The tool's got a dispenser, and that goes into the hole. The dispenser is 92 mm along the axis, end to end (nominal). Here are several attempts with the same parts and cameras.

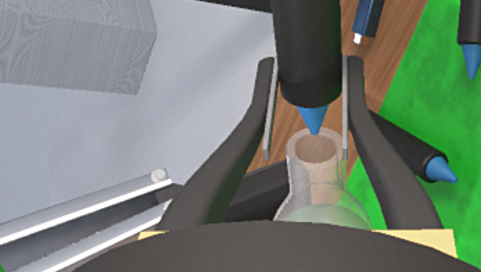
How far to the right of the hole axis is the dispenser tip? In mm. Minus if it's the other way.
0.0
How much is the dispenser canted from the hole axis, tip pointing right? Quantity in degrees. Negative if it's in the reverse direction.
0
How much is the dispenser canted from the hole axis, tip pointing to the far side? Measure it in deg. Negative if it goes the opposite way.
0
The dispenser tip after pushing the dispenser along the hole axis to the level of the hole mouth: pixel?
(315, 147)
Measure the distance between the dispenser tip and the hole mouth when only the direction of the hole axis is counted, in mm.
5.9

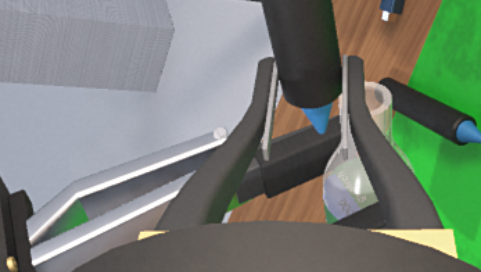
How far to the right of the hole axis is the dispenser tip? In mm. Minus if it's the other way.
-13.5
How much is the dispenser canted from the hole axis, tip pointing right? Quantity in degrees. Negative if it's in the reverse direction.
3
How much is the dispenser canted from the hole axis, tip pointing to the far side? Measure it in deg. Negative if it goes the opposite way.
1
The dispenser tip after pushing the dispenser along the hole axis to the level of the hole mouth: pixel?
(324, 157)
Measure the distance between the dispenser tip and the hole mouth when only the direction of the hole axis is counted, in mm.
10.8

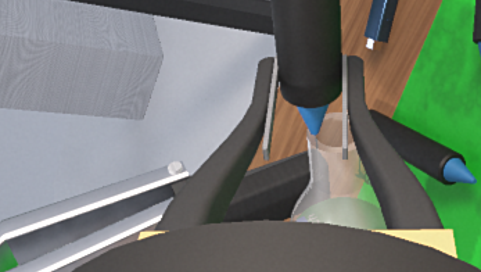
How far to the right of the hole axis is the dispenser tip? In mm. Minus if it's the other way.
-6.3
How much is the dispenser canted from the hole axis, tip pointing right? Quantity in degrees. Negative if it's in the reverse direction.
-1
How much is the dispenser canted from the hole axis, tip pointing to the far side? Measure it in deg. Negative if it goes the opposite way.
2
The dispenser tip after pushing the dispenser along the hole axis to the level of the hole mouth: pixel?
(314, 132)
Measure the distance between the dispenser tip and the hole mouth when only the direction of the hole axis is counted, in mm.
0.2

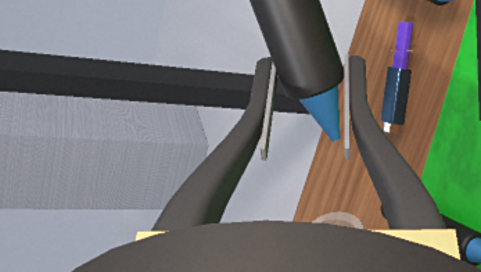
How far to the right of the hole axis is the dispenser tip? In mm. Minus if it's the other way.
5.5
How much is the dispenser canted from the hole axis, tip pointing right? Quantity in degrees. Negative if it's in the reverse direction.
9
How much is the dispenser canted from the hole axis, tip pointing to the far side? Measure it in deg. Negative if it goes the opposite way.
-14
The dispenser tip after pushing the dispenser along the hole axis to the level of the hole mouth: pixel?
(353, 230)
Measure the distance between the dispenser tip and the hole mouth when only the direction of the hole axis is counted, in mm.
32.4

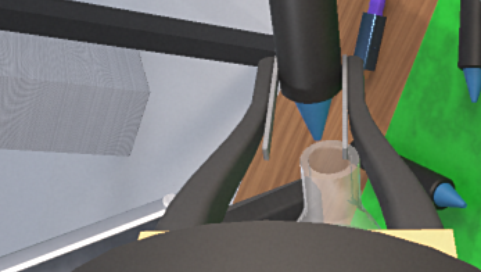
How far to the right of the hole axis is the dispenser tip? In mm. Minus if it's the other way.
-2.9
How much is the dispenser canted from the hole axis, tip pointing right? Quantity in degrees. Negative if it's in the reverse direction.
1
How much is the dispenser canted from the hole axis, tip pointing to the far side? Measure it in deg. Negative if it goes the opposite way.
-6
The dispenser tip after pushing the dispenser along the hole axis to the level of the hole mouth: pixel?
(320, 167)
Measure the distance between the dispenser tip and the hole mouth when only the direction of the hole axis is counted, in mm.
10.5

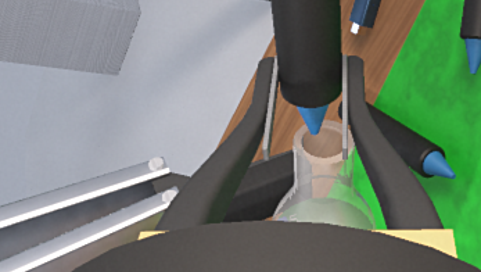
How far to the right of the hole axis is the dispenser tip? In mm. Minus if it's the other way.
-2.6
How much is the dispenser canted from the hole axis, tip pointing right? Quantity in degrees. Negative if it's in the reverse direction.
3
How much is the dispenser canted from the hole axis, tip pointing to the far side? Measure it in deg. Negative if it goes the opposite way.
-1
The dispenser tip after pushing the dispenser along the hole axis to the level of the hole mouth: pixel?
(314, 132)
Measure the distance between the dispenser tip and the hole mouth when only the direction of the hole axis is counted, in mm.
0.2
